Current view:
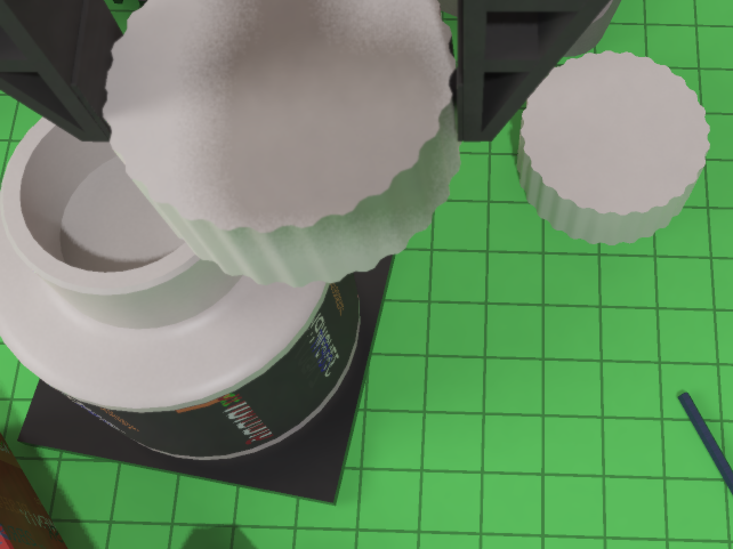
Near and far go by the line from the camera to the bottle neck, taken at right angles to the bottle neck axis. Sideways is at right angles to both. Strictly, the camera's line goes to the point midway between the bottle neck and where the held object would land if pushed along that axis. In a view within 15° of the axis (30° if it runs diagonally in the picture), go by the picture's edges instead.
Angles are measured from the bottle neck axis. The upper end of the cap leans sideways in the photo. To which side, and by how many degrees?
Left, 3°

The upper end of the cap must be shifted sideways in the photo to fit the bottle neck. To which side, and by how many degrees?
Right, 3°

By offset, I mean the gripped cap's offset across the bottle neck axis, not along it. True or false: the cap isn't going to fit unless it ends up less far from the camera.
False

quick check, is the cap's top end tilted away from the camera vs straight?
yes

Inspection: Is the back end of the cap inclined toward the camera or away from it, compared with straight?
The back end is inclined 2° away from the camera.

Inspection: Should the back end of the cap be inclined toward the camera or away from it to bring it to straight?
The back end should be inclined 2° toward the camera.

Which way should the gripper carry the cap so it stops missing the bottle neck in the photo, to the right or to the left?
It should carry it to the left.
